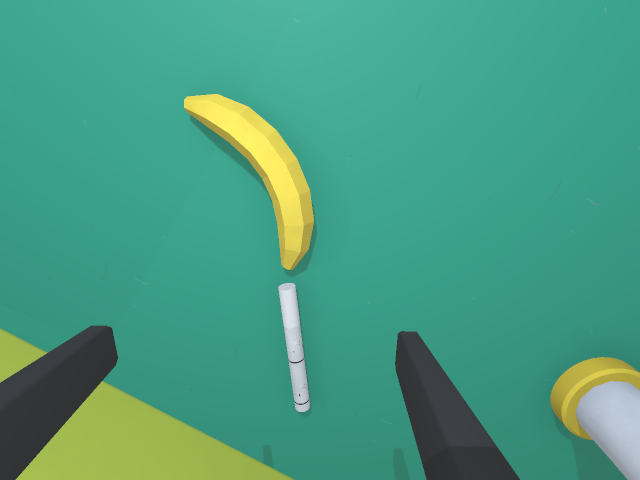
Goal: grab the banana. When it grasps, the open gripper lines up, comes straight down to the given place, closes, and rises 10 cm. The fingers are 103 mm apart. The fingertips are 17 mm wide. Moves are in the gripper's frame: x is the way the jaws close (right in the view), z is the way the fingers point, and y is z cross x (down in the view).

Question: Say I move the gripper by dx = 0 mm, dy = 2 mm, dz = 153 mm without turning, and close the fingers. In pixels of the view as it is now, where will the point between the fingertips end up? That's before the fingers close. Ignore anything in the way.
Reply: (294, 235)

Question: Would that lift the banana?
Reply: No.

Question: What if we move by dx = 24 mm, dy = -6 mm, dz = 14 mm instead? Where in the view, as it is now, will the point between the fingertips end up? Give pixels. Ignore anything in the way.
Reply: (320, 312)

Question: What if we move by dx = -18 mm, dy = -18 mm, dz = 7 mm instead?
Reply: (208, 292)

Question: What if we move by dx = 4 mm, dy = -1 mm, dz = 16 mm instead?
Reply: (272, 319)

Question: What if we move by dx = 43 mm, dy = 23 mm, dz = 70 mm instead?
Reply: (353, 309)
